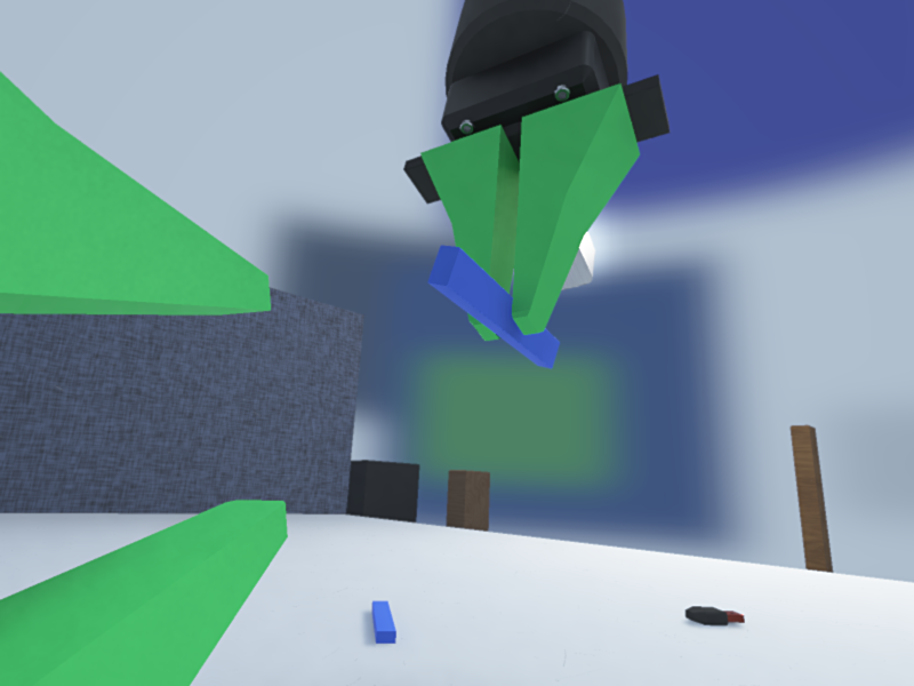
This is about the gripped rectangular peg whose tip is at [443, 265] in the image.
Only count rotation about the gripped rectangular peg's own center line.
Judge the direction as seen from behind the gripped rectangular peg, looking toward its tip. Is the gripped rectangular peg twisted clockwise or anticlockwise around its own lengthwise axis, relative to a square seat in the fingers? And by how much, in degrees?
19 degrees anticlockwise
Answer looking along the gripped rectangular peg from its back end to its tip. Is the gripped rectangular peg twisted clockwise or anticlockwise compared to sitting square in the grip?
Anticlockwise
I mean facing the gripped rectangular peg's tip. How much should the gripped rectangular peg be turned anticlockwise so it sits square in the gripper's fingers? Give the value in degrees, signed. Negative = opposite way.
19
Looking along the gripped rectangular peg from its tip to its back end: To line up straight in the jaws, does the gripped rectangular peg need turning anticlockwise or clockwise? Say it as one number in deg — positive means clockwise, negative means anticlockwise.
-19
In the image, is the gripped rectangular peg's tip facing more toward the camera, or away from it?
Toward
